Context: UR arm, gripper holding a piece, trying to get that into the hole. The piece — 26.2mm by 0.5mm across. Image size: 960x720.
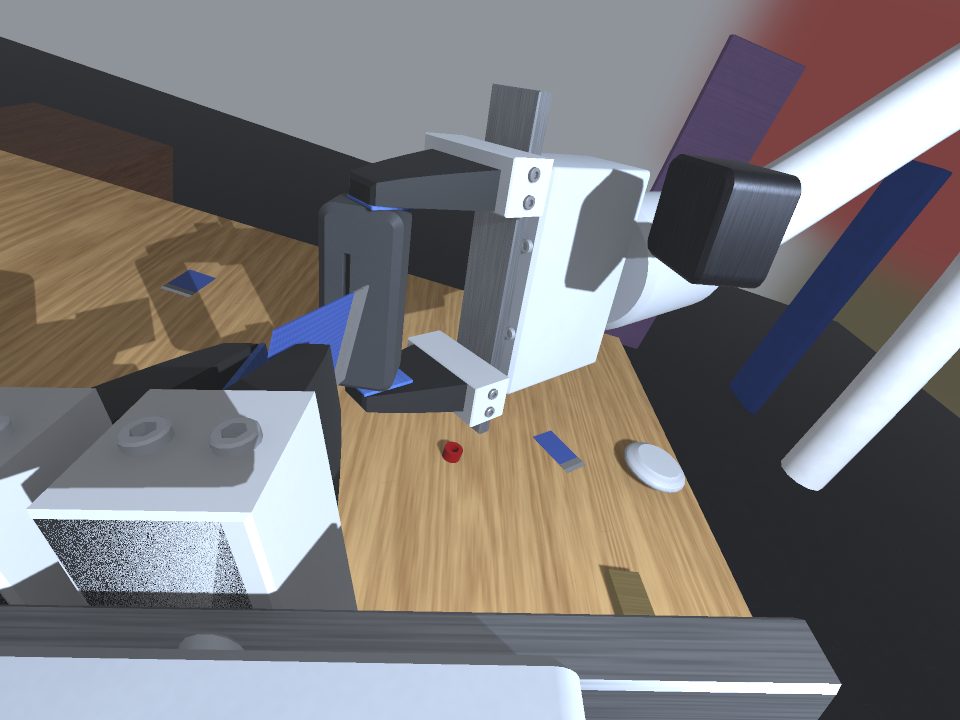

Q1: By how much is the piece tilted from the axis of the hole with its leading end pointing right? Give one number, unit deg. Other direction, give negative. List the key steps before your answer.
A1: Leading end at [355, 333]
10 mm back along its center line: [340, 343]
If it were straight, that would be at [344, 351]
The difference has a component of 2.9 px left
At about 4.17 px/mm, that's 2.9 / 4.17 = 0.7 mm
Its rear end leans asin(0.7 / 10) = 4° that way, so its leading end points right
So: 4
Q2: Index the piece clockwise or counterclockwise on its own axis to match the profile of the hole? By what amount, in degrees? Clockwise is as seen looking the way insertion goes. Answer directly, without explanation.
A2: 10° counterclockwise
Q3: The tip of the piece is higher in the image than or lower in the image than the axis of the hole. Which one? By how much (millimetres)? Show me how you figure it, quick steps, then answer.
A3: Leading end at [355, 333], hole at [345, 299]
Gap along the axis ≈ 22.4 mm
Pushed straight in, it lands at [375, 301]
Its miss has a component of 1.5 px down in the image
Scale that way ≈ 3.2 px/mm
Offset = 1.5 / 3.2 = 0.5 mm
So: 0.5 mm lower
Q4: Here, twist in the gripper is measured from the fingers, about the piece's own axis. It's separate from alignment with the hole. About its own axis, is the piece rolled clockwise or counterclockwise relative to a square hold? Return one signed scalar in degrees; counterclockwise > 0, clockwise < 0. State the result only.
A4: -18
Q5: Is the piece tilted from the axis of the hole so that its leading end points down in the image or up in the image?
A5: Down
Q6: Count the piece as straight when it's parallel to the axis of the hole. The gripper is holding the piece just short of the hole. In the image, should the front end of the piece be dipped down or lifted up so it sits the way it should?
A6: up
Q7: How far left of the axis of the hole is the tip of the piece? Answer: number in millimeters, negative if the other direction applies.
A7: -9.0
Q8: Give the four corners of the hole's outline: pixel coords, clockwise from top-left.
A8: [343, 253], [349, 254], [347, 340], [342, 339]
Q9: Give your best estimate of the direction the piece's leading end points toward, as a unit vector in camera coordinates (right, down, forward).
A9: [0.11, -0.30, 0.95]
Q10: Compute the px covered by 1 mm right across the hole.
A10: 3.3
